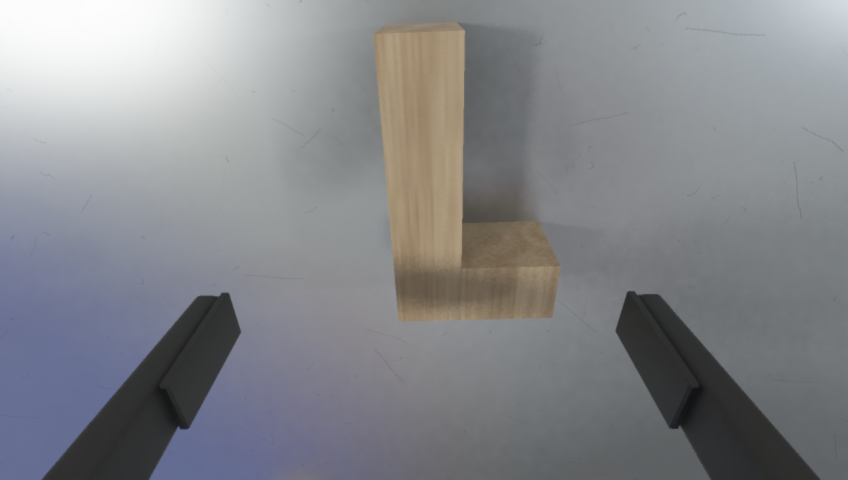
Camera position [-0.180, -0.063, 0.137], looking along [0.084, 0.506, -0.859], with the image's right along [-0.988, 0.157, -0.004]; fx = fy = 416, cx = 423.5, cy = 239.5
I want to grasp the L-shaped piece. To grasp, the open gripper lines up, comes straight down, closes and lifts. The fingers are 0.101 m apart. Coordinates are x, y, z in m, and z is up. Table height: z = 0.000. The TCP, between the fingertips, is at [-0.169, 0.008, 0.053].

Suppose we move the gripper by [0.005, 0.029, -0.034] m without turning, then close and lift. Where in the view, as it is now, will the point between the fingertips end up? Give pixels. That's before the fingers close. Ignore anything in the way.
[425, 312]

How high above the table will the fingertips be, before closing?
0.018 m

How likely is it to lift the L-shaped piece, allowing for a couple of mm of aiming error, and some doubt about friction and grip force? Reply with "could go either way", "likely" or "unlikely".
unlikely

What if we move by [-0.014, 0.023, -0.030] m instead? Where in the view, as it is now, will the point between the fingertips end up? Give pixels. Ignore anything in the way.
[477, 301]

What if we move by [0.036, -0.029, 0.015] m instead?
[230, 275]

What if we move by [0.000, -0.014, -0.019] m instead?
[419, 229]

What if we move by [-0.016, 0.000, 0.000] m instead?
[489, 304]
